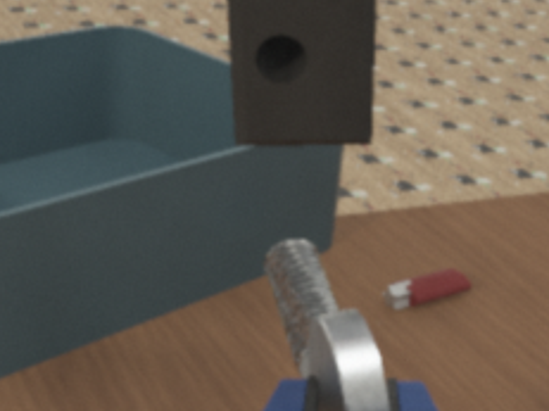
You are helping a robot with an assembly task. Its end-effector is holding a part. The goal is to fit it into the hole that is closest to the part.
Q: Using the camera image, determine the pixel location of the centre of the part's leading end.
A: (290, 259)
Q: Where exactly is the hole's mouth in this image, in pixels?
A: (281, 59)
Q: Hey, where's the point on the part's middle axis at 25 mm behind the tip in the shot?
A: (336, 391)
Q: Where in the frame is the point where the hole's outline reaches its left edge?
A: (255, 59)
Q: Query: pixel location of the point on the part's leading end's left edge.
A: (264, 263)
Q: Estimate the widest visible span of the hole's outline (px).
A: 52 px
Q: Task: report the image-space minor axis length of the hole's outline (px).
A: 48 px
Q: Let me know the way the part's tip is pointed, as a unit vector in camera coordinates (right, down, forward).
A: [-0.25, -0.74, 0.62]
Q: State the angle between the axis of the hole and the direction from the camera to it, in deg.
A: 26°
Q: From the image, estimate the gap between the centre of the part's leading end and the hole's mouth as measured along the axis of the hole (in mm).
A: 54.6 mm
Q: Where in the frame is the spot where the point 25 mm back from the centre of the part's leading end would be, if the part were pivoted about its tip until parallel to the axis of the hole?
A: (293, 377)
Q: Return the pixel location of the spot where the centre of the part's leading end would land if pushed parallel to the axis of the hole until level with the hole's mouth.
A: (287, 77)
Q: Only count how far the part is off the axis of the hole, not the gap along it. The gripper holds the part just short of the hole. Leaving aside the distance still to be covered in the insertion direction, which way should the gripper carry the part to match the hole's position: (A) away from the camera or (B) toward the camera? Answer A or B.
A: B
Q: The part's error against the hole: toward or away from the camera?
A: Away
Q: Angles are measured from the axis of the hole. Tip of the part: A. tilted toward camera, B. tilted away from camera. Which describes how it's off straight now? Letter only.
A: A
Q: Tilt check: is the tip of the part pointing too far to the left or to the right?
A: left
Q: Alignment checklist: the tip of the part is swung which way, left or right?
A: left
